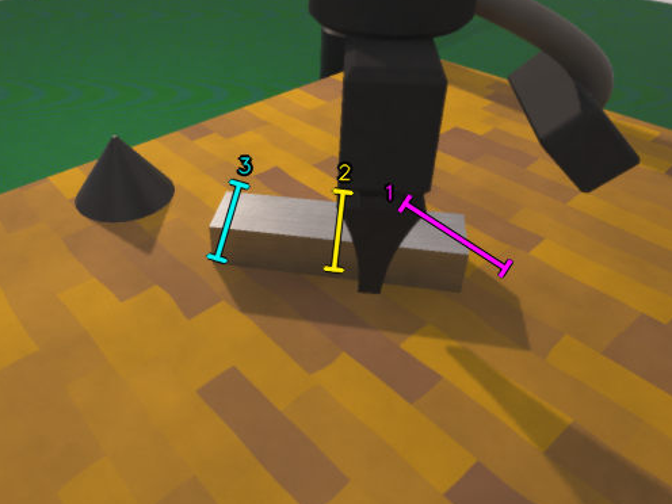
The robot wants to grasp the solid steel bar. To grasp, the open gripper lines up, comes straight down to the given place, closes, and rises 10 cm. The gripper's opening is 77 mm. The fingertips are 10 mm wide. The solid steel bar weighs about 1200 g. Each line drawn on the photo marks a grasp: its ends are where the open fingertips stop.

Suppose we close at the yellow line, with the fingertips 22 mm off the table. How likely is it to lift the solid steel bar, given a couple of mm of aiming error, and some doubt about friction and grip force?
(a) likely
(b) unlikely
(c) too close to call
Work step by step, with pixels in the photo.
Open fingertips: (333, 269) and (343, 191)
Way in: clear.
The fingers overlap it by 6 mm from their tips.
Width at the pads: 37 mm
Once gripped, the pads press on it head-on.
Weight: about 1200 g
Center of mass: (336, 239), 1 mm horizontally from the middle of where it's gripped
The pads can hold that.
Answer: a
